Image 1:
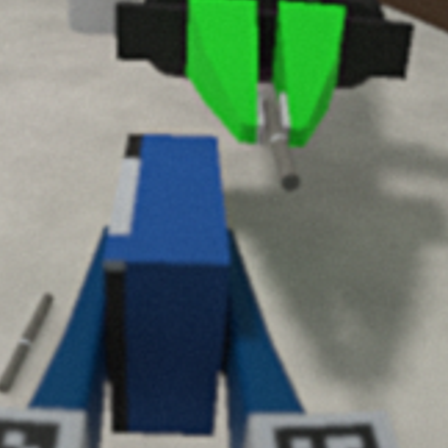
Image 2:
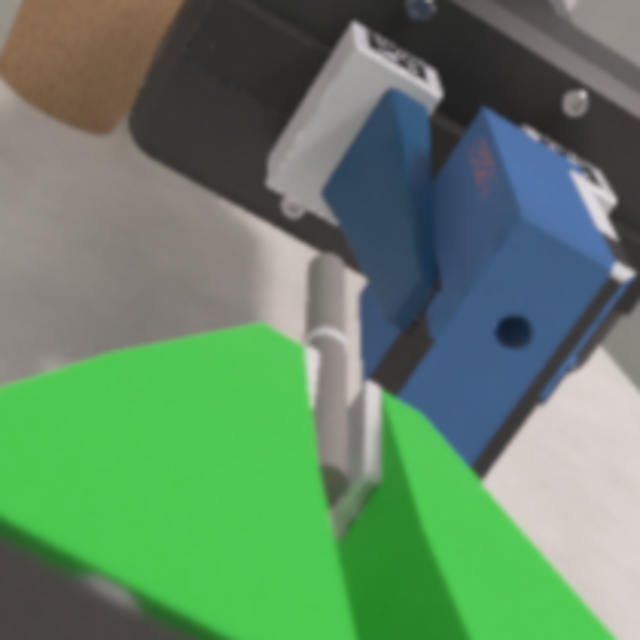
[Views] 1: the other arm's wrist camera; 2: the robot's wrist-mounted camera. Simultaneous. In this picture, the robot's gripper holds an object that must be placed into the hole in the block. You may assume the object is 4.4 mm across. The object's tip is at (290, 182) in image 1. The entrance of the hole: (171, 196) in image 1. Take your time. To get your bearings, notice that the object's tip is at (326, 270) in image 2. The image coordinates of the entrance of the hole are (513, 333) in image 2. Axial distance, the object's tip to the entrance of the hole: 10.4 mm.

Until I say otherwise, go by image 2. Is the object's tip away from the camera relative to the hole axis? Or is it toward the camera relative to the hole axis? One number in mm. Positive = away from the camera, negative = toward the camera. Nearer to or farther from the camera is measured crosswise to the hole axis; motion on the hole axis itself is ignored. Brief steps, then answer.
Image 2: tip at (326, 270), hole at (513, 333)
Image 1: tip at (290, 182), hole at (171, 196)
Let g be the gap along the axis, d the offset away from image 2's camera, and s the offset to the right in image 2
s ≈ -21.1 mm
In image 2 it looks -12.7 mm out along the axis: 0.43 g + 0.89 d + 0.12 s = -12.7
In image 1 it looks 4.2 mm out along the axis: 0.48 g - 0.68 d + 0.56 s = 4.2
Solving: g = 10.2 mm, d = -16.4 mm
Answer: -16.4
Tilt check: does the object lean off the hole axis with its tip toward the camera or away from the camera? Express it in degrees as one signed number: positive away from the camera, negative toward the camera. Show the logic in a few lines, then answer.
Tip at (326, 270)
30 mm back along its center line: (324, 389)
If it were straight, that would be at (324, 389)
The difference has a component of 0.0 px away from the camera
At about 9.44 px/mm, that's 0.0 / 9.44 = 0.0 mm
Its back end leans asin(0.0 / 30) = 0° that way
Answer: 0
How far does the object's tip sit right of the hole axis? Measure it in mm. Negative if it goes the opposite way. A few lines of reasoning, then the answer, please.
Tip at (326, 270), hole at (513, 333)
Gap along the axis ≈ 10.4 mm
Pushed straight in, it lands at (326, 238)
Its miss has a component of 170.8 px left
Scale that way ≈ 8.08 px/mm
Offset = 170.8 / 8.08 = 21.1 mm
Answer: -21.1
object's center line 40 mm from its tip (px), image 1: (270, 116)
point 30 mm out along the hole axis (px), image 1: (174, 138)
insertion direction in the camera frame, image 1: [-0.01, 0.44, -0.90]
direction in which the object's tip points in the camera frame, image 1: [-0.01, 0.44, -0.90]
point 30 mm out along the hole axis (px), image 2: (546, 450)
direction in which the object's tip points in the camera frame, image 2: [-0.05, -0.37, 0.93]
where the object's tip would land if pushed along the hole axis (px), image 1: (297, 205)
